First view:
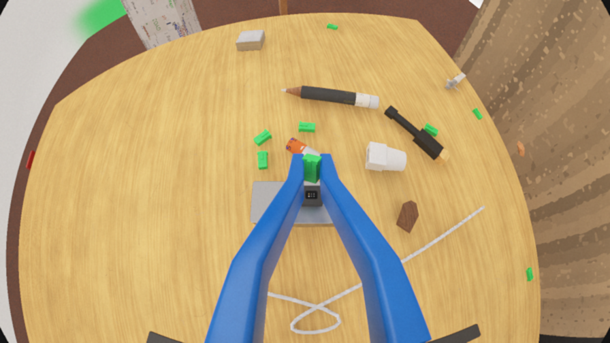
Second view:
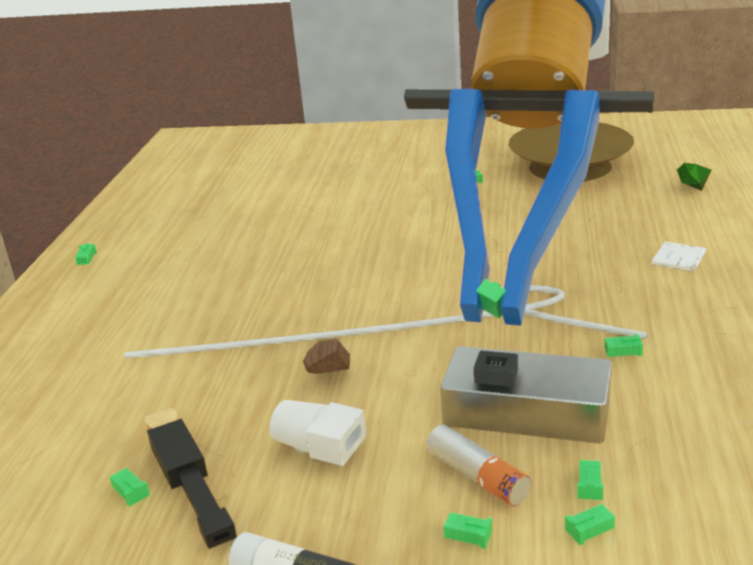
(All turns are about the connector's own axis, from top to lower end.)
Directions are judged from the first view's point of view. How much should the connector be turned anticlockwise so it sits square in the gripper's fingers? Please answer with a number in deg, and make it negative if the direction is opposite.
27

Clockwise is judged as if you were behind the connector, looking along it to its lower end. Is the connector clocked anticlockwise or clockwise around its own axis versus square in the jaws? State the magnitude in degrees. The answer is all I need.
Clockwise, 27 degrees
